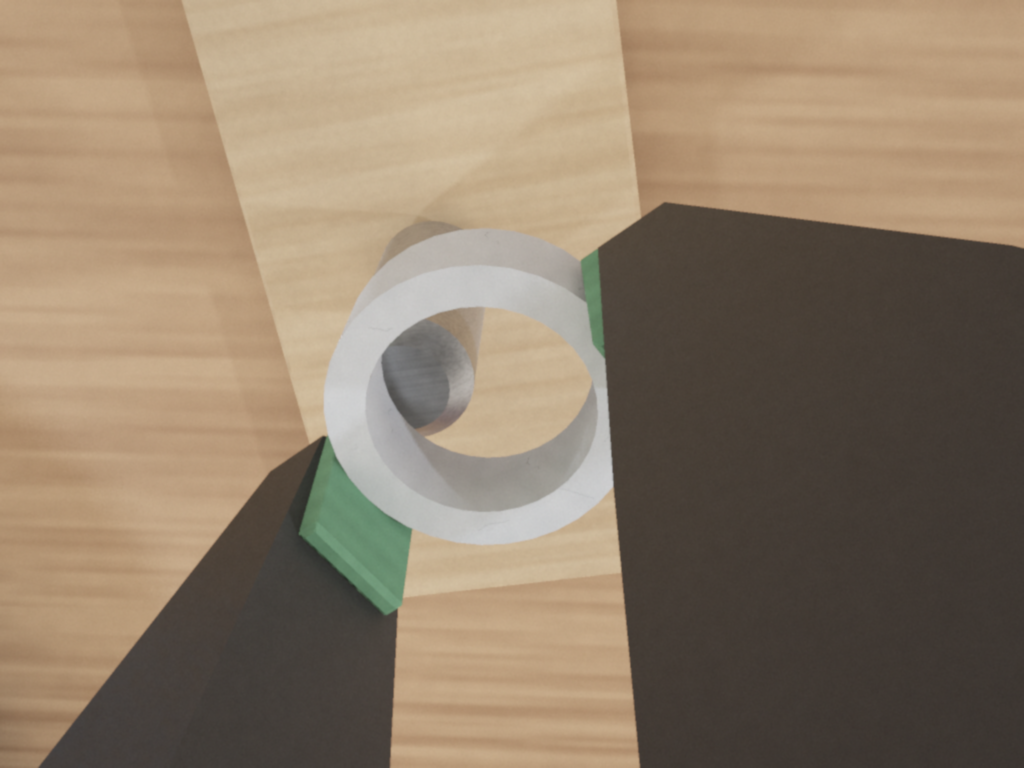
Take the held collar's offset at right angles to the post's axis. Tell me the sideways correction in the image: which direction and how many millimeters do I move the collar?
Left, 6.7 mm
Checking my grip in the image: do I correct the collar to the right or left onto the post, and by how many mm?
Left, 6.7 mm
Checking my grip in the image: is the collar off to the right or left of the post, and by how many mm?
Right, 6.7 mm
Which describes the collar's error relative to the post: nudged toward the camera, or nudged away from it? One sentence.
It's nudged toward the camera.
